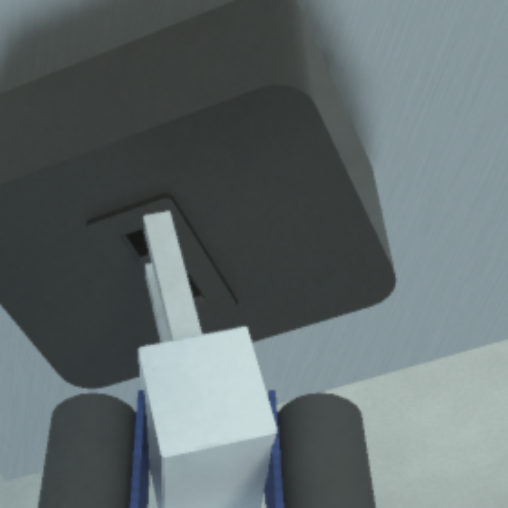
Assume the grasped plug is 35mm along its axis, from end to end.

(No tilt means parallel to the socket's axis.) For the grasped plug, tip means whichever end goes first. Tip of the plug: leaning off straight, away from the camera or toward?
Toward

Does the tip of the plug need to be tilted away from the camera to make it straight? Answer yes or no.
yes

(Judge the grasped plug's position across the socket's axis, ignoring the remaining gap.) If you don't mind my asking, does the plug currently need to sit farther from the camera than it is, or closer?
farther

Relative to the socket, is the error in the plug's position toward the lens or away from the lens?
Toward the lens

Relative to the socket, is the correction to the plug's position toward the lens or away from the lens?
Away from the lens

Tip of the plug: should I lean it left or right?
Right.

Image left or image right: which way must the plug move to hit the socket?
Image right

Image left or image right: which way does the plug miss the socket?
Image left

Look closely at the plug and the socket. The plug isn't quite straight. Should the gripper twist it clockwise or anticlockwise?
anticlockwise
